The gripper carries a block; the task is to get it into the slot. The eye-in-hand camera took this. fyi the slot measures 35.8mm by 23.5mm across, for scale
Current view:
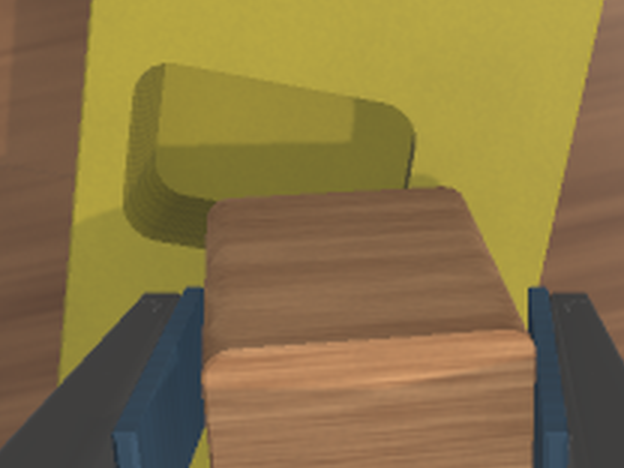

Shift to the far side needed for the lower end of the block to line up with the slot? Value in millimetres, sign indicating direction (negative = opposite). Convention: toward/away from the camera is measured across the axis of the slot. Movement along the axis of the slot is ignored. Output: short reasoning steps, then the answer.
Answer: Leading end at [340, 264], slot at [268, 173]
Gap along the axis ≈ 7.8 mm
Pushed straight in, it lands at [344, 245]
Its miss has a component of 45.2 px to the far side
Scale that way ≈ 7.38 px/mm
Offset = 45.2 / 7.38 = 6.1 mm
=> -6.1
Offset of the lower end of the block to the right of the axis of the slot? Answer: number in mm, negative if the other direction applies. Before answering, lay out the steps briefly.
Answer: Leading end at [340, 264], slot at [268, 173]
Gap along the axis ≈ 7.8 mm
Pushed straight in, it lands at [344, 245]
Its miss has a component of 94.5 px right
Scale that way ≈ 7.81 px/mm
Offset = 94.5 / 7.81 = 12.1 mm
=> 12.1
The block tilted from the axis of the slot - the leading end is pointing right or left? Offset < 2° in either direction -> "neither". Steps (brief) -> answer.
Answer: Leading end at [340, 264]
30 mm back along its center line: [363, 374]
If it were straight, that would be at [321, 358]
The difference has a component of 45.0 px right
At about 9.57 px/mm, that's 45.0 / 9.57 = 4.7 mm
Its tail end leans asin(4.7 / 30) = 9° that way, so its leading end points left
=> Left
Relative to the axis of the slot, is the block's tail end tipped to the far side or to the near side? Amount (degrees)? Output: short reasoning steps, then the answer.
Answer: Leading end at [340, 264]
30 mm back along its center line: [363, 374]
If it were straight, that would be at [321, 358]
The difference has a component of 4.5 px to the far side
At about 8.77 px/mm, that's 4.5 / 8.77 = 0.5 mm
Its tail end leans asin(0.5 / 30) = 1° that way, so its leading end points to the near side
=> 1° to the far side
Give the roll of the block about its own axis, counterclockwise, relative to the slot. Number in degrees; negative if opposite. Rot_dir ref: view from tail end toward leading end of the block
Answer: 11
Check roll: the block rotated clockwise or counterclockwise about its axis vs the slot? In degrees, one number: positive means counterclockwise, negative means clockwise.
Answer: 11
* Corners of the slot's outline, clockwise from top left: [136, 56], [422, 110], [390, 282], [118, 234]
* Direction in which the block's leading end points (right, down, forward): [-0.17, -0.43, 0.89]
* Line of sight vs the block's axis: 23°
